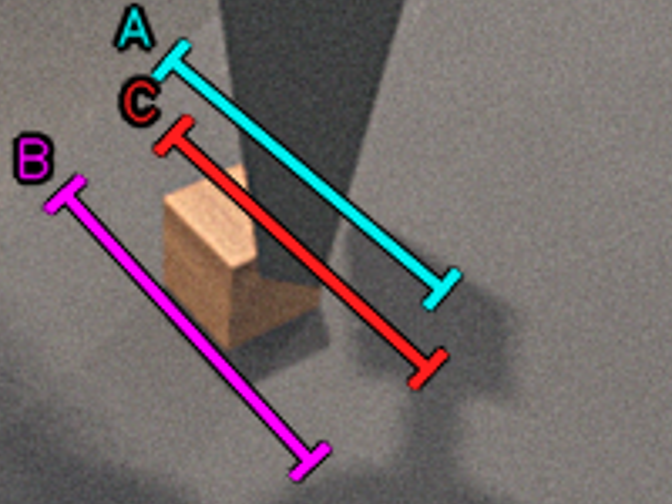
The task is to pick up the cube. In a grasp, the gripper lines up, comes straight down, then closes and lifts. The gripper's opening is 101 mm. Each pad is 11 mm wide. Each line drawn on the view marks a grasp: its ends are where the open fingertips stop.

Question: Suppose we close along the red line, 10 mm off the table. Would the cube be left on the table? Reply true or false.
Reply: false
